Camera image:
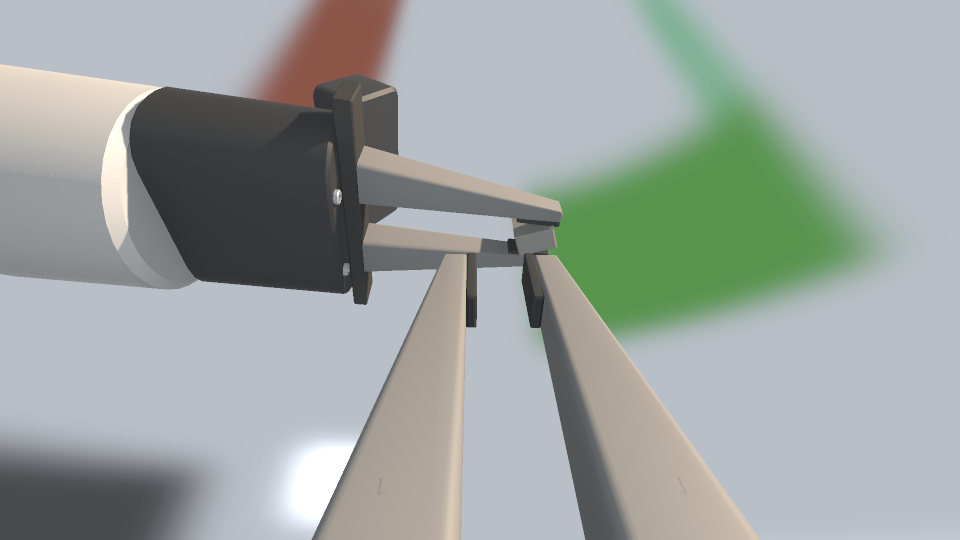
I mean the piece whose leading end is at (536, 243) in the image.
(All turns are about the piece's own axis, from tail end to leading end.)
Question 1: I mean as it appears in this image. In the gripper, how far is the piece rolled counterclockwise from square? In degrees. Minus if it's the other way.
24
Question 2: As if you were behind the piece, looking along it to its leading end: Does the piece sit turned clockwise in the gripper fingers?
Yes
